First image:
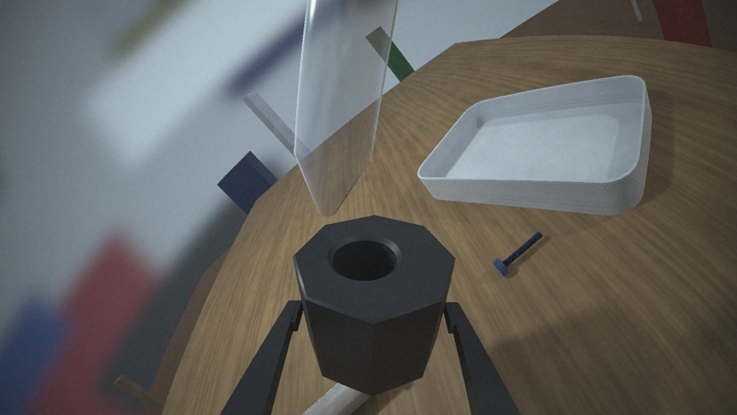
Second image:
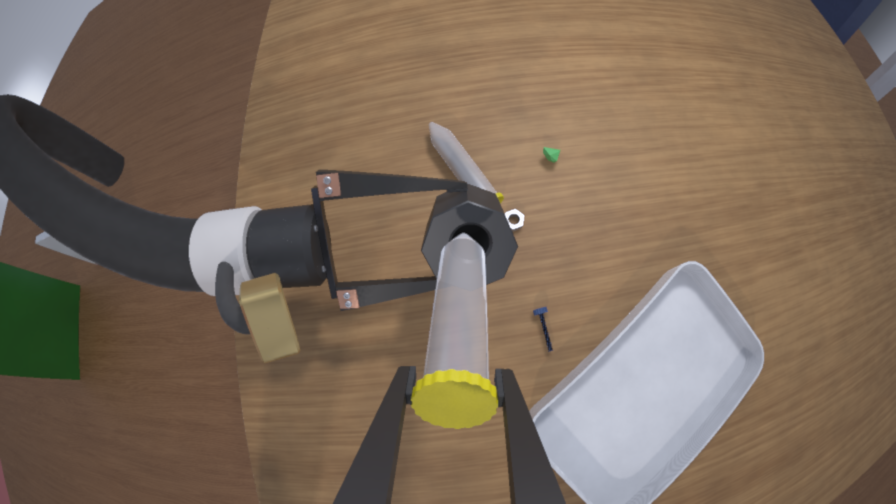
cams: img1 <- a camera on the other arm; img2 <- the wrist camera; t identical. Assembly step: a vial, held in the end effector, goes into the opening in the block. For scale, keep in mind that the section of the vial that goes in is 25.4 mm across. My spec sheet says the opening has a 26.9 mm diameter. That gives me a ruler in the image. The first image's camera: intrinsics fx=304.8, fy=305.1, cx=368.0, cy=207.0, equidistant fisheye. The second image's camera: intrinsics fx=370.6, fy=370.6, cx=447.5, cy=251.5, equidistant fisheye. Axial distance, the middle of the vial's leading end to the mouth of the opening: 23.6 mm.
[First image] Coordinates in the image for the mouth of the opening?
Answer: (364, 255)

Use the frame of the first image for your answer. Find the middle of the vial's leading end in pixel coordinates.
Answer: (327, 211)

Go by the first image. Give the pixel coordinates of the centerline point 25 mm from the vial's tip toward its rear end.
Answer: (333, 147)

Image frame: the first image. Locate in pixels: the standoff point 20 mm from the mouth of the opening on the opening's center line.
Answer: (364, 214)

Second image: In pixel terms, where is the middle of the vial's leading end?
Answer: (463, 237)

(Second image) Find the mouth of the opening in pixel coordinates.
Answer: (470, 243)

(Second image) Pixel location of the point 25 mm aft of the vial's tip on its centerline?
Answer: (462, 259)

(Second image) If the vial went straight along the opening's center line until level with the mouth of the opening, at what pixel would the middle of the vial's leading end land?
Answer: (463, 225)

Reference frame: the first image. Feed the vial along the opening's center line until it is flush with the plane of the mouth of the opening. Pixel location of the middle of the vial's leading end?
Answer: (331, 261)

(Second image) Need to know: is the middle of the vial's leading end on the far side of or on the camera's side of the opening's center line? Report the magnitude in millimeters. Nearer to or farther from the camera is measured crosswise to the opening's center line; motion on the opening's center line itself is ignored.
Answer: 13.4 mm to the camera's side

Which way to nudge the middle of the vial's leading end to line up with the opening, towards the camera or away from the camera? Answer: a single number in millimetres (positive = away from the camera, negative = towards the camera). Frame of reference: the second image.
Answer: 13.4

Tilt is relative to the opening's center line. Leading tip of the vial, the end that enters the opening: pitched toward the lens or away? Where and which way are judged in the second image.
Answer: Toward the lens
